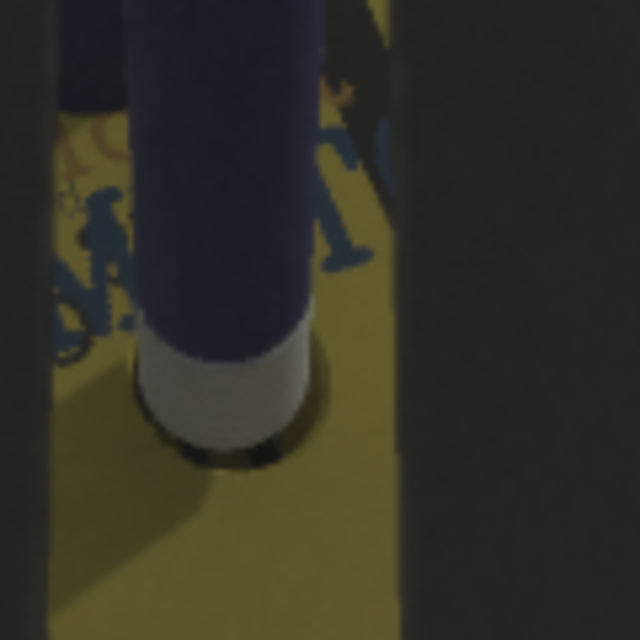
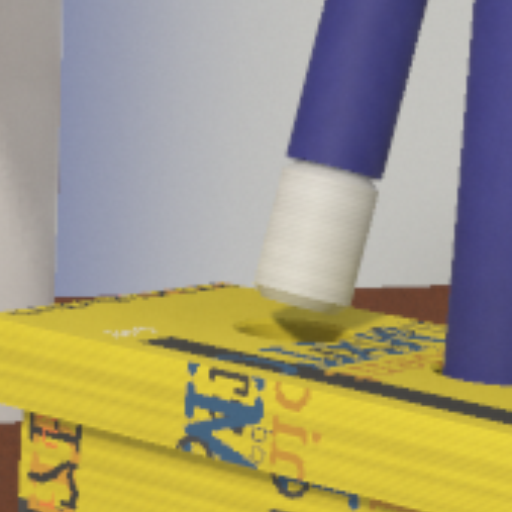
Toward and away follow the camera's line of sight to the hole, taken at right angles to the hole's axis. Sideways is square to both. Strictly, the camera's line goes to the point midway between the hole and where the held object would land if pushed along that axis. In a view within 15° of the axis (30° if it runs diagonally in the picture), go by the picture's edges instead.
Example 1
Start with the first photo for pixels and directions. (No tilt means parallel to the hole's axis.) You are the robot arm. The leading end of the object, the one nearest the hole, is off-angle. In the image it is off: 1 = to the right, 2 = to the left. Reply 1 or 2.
1

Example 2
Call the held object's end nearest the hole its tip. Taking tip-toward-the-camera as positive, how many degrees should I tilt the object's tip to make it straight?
8 degrees

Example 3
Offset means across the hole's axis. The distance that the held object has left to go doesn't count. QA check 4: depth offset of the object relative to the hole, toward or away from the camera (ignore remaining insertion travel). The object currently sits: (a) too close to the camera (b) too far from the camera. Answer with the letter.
a

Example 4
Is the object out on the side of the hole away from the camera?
No

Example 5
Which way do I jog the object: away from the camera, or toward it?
away
